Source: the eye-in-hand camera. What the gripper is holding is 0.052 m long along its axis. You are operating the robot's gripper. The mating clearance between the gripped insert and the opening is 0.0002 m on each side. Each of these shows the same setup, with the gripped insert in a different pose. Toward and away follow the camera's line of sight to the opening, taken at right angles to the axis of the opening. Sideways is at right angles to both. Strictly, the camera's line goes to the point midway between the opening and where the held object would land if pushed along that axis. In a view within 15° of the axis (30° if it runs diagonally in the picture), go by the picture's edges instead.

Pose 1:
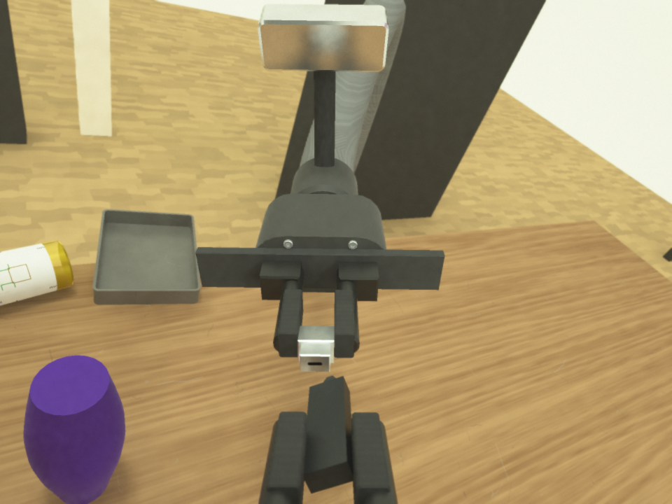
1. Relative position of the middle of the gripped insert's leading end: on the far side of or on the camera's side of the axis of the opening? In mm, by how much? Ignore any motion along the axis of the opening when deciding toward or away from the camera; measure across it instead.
Far side, 4 mm
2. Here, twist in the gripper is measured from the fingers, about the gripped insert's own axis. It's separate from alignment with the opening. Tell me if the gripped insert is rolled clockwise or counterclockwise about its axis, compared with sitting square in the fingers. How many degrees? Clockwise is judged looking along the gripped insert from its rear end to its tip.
Counterclockwise, 21.2 deg
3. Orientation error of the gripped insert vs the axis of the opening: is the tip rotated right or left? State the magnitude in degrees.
Left, 0.4 deg
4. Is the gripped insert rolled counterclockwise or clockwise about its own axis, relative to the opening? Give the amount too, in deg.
Counterclockwise, 21.2 deg
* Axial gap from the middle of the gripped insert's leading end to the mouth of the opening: 3 mm

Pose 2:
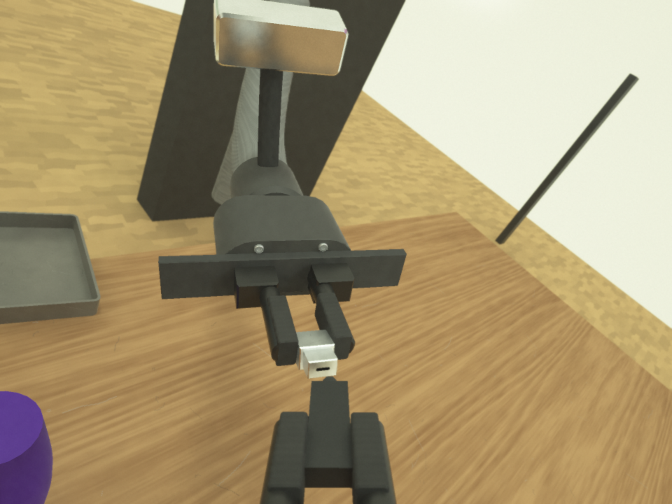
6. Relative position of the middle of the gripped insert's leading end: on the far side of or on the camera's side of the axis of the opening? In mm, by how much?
Far side, 1 mm
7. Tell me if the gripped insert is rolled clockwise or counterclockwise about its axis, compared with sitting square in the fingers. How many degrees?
0.0 deg
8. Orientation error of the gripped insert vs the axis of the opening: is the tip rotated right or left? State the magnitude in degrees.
Right, 15.1 deg
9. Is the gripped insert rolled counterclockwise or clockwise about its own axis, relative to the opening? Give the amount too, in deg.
Counterclockwise, 2.7 deg
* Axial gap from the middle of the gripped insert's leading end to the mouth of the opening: 5 mm

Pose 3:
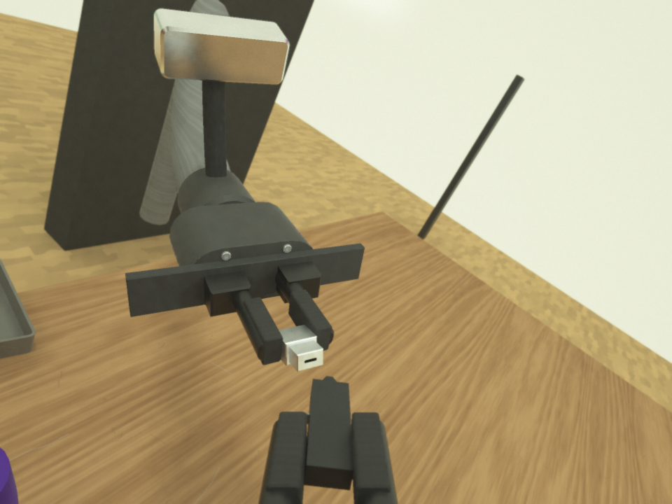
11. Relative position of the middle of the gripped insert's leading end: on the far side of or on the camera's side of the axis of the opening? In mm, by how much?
Far side, 1 mm
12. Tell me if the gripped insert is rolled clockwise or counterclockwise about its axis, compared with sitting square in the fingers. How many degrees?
Clockwise, 7.6 deg
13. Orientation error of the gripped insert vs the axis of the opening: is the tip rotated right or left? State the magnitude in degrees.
Right, 22.6 deg
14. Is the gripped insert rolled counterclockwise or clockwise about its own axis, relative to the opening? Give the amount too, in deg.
Clockwise, 7.6 deg
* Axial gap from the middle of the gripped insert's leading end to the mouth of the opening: 15 mm

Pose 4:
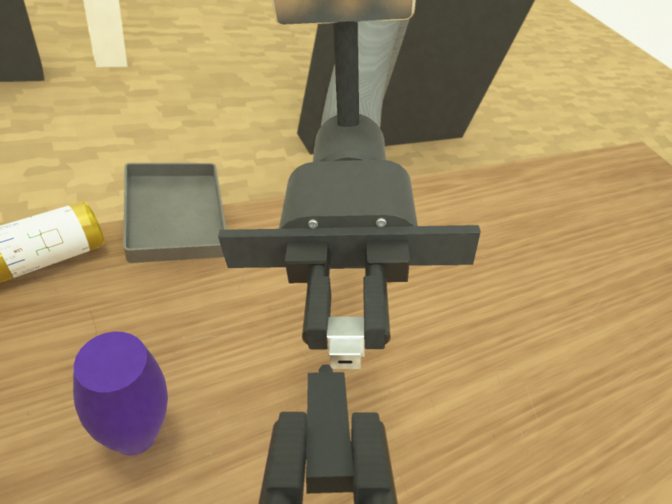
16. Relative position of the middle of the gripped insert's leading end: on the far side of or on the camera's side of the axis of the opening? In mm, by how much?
Far side, 1 mm
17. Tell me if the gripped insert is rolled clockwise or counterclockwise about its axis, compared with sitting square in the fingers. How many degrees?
Counterclockwise, 0.2 deg
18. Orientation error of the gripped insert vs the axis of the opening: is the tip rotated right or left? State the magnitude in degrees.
Left, 5.1 deg
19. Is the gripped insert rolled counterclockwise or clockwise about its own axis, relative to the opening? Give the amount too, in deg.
Clockwise, 2.9 deg
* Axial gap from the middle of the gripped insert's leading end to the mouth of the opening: 1 mm

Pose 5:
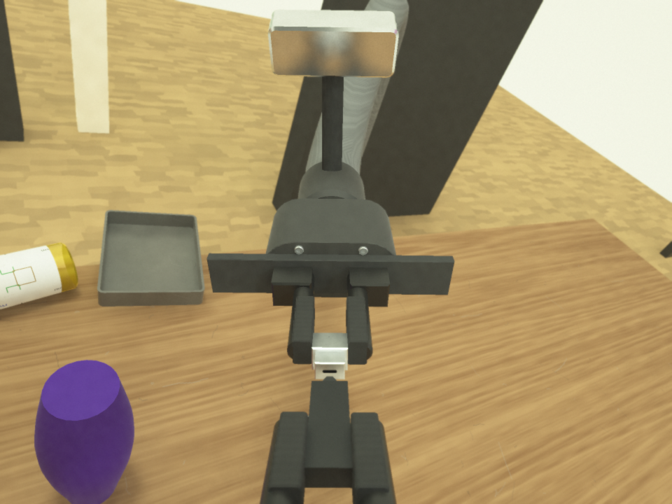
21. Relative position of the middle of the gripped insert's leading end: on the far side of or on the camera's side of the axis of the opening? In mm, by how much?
0 mm
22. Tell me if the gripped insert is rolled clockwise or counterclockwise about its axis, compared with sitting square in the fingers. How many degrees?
0.0 deg
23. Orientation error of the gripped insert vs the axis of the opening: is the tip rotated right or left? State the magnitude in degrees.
0.0 deg
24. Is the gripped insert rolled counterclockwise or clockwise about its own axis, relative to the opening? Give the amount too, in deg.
0.0 deg
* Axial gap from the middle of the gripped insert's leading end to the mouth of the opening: 4 mm

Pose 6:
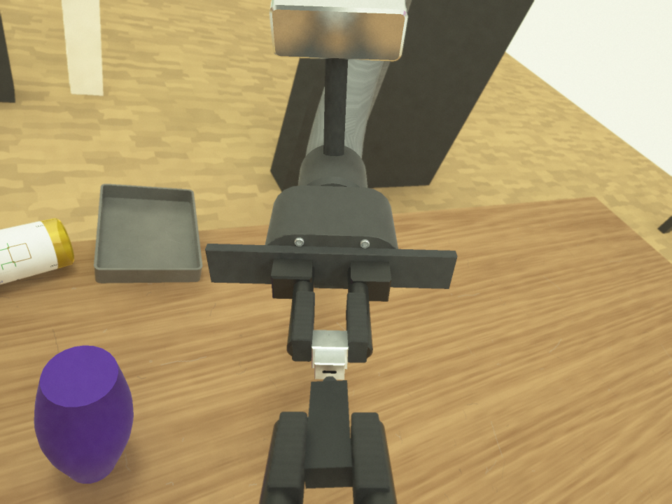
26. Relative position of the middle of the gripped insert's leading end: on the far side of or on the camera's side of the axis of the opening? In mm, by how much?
0 mm
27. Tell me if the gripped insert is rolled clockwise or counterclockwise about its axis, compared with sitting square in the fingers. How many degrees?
Counterclockwise, 3.2 deg
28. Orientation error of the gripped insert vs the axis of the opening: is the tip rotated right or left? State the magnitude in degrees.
0.0 deg
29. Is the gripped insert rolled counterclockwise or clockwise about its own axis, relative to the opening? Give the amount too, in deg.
Counterclockwise, 4.3 deg
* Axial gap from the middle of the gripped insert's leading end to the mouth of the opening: 3 mm

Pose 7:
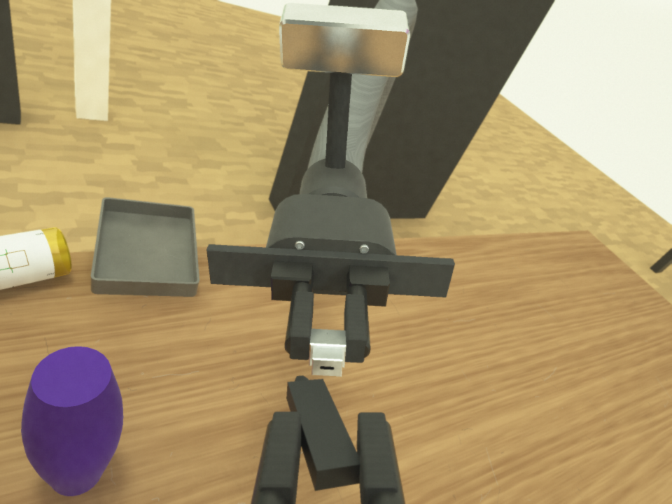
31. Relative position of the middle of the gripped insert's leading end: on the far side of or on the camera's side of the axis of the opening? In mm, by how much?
Far side, 2 mm
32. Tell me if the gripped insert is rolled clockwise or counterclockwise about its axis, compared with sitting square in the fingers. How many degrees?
Clockwise, 4.8 deg
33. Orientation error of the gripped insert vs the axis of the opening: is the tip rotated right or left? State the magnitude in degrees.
Left, 16.4 deg
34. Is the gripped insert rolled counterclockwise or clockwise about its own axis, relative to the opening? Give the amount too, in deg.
Clockwise, 1.6 deg
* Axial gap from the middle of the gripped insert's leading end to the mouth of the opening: 5 mm

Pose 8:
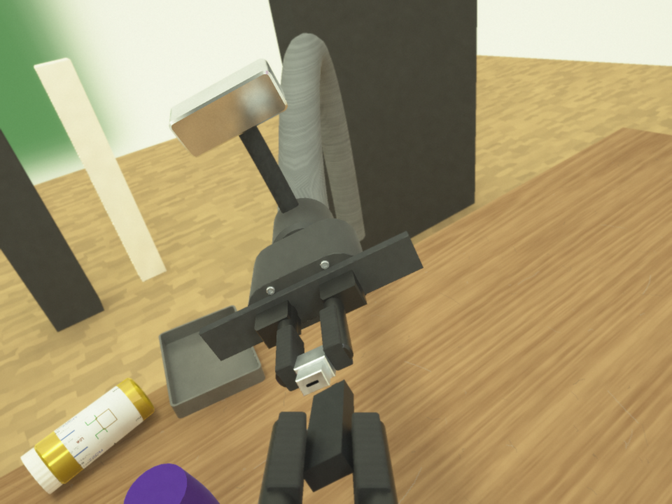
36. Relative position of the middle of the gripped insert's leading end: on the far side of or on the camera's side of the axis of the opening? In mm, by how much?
Camera's side, 5 mm
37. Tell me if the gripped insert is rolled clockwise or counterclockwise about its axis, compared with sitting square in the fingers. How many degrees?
Counterclockwise, 31.7 deg
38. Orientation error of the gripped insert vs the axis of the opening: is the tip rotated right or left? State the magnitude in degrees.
Left, 0.1 deg
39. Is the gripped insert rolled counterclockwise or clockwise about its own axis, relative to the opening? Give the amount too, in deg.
Counterclockwise, 4.6 deg
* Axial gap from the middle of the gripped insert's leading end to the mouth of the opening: 8 mm
